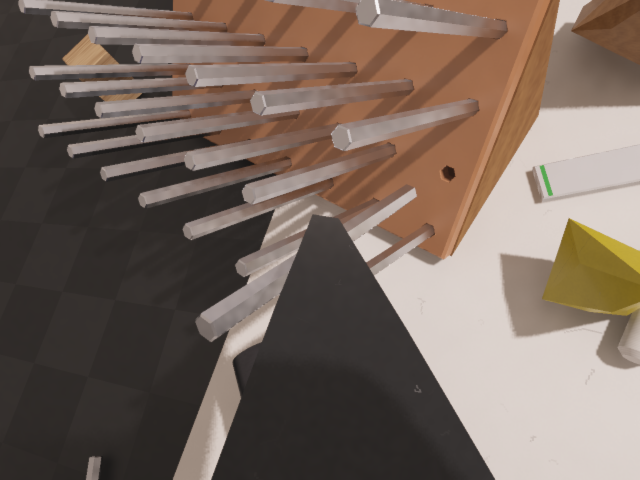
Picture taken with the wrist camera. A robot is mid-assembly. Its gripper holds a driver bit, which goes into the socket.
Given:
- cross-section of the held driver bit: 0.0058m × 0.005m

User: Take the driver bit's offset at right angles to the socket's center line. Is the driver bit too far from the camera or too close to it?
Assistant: Too close to the camera, by 1 mm.

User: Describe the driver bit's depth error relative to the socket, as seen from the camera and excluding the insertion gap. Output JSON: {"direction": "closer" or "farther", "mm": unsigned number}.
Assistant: {"direction": "closer", "mm": 1}

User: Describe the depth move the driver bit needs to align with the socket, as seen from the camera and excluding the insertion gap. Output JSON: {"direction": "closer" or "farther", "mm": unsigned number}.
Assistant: {"direction": "farther", "mm": 1}

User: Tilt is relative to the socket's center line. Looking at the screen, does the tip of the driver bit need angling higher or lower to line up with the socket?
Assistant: Lower
